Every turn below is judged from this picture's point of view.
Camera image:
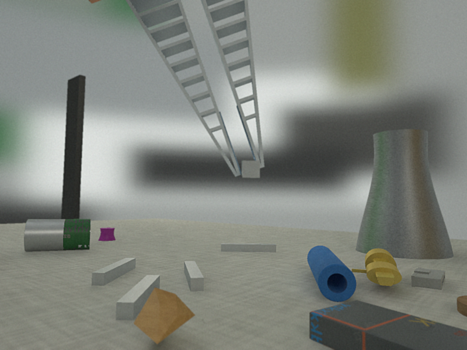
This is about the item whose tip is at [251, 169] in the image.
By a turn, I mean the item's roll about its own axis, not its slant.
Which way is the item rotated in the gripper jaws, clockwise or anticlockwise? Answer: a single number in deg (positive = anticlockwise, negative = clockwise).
-20
